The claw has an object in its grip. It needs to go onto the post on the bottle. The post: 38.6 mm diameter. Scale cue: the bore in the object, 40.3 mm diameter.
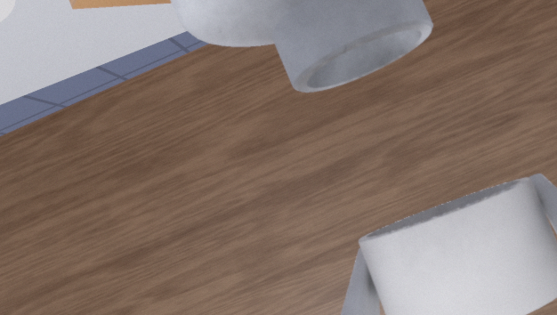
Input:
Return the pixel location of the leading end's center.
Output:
[441, 208]
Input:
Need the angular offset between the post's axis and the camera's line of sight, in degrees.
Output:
77°
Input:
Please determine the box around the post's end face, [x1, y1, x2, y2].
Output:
[296, 24, 431, 92]
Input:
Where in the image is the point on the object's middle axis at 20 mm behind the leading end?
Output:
[471, 285]
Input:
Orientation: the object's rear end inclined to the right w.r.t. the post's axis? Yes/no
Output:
no
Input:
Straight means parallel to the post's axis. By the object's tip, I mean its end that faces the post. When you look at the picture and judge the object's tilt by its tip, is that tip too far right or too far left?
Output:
The tip is too far right.
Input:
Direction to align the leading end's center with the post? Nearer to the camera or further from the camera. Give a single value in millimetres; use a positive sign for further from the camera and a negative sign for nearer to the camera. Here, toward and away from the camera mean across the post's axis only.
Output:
-2.5
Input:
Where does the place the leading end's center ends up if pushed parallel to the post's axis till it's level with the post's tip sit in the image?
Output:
[374, 58]
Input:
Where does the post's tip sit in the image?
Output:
[364, 60]
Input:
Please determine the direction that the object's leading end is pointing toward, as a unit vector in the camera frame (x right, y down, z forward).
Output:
[-0.35, -0.93, 0.12]
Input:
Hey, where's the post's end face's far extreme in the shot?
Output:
[370, 73]
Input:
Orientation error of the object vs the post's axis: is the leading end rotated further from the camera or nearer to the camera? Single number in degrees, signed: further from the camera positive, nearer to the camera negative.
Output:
1
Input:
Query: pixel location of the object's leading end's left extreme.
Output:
[358, 239]
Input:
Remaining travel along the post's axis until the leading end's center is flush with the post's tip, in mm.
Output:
42.0 mm
